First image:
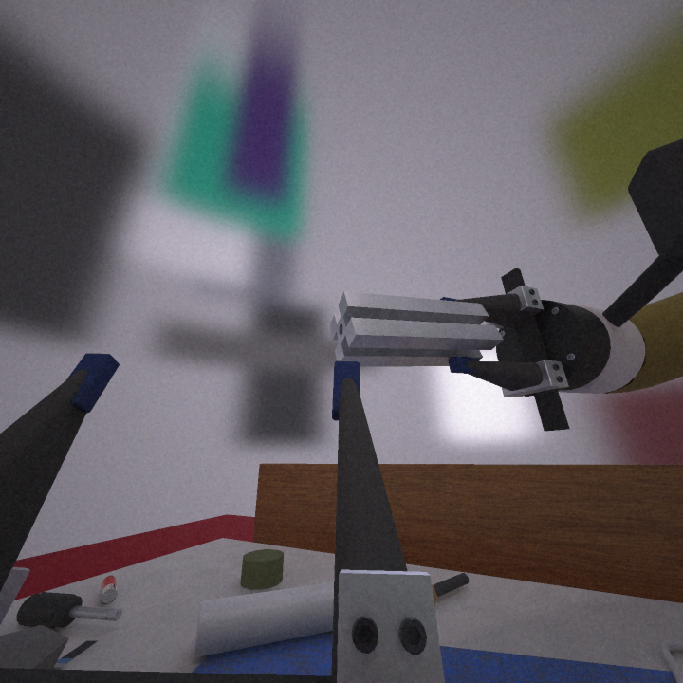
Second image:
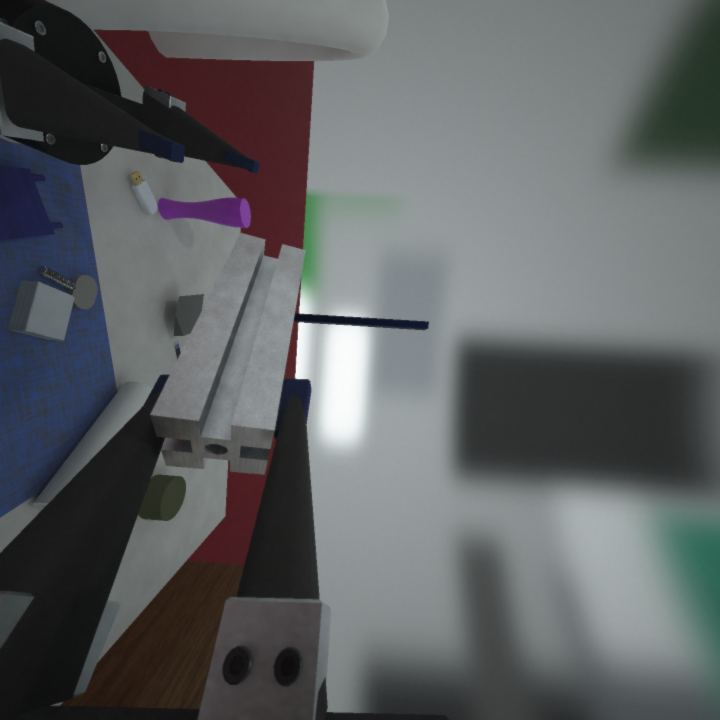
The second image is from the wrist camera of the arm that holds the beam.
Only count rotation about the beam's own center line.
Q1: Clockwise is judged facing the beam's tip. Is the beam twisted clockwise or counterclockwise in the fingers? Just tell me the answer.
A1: Counterclockwise
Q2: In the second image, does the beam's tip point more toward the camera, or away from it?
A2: Away
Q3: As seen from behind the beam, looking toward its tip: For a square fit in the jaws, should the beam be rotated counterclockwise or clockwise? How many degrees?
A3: Counterclockwise, 16.1°
